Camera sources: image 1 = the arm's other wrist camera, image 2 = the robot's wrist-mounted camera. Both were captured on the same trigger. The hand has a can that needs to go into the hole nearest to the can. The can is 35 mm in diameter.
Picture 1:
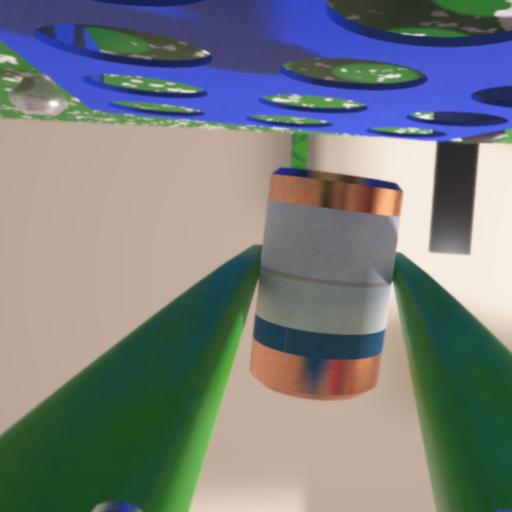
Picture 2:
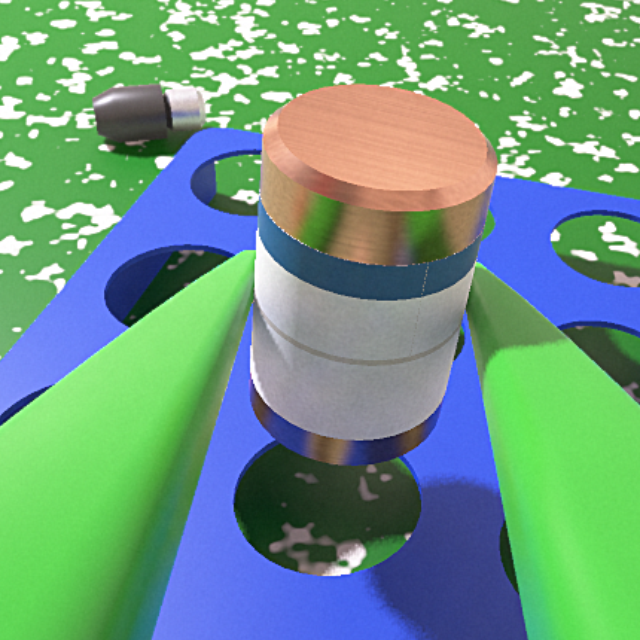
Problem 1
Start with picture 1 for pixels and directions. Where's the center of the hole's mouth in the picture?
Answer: [353, 76]
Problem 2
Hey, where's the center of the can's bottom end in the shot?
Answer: [338, 175]
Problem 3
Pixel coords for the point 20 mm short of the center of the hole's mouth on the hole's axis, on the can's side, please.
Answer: [349, 156]
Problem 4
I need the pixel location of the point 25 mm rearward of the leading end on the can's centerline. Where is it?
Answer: [327, 270]
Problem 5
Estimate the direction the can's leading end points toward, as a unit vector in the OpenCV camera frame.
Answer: [0.13, -0.98, -0.12]
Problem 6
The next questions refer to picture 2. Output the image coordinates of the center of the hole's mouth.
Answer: [328, 495]
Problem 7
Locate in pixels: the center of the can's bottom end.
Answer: [345, 399]
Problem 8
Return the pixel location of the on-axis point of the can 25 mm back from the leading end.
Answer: [360, 293]
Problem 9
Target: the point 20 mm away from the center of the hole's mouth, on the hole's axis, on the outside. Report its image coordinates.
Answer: [330, 425]
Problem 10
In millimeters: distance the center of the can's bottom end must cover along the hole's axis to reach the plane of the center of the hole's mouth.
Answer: 25 mm
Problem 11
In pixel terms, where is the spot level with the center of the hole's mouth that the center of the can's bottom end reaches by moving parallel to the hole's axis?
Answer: [342, 488]
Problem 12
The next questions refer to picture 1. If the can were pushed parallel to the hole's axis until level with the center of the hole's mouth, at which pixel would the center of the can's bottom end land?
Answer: [343, 76]
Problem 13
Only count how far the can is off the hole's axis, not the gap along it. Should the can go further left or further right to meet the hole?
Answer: right
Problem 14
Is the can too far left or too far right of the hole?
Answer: left
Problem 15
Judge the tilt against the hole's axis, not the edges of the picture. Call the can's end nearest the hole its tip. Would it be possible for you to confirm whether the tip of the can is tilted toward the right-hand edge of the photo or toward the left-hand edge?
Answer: It is tilted toward the right-hand edge.
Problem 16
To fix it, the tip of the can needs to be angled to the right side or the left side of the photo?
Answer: It needs to be angled to the left side.
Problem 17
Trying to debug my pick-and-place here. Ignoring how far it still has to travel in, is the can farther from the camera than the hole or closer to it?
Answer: Farther
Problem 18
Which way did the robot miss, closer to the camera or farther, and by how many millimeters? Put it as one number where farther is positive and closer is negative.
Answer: +2 mm
